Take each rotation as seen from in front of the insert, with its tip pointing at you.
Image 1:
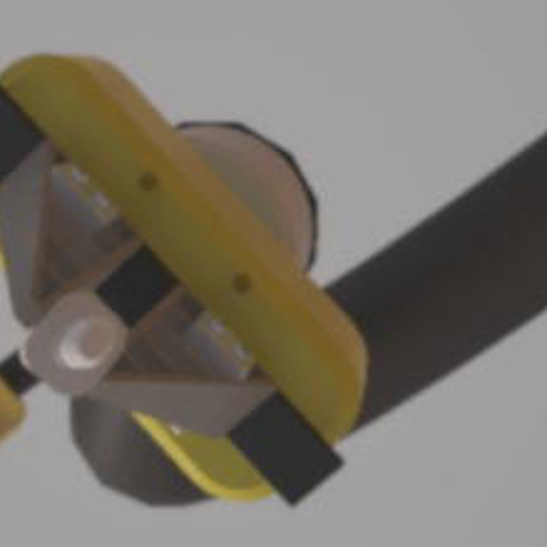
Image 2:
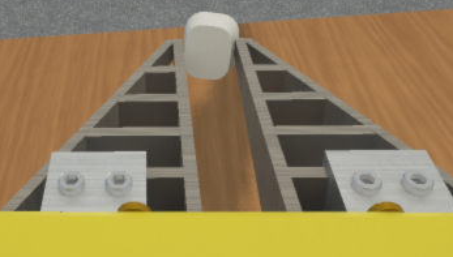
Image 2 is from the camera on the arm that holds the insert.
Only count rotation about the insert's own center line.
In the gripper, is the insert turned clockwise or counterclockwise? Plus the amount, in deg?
Counterclockwise, 8.2 degrees
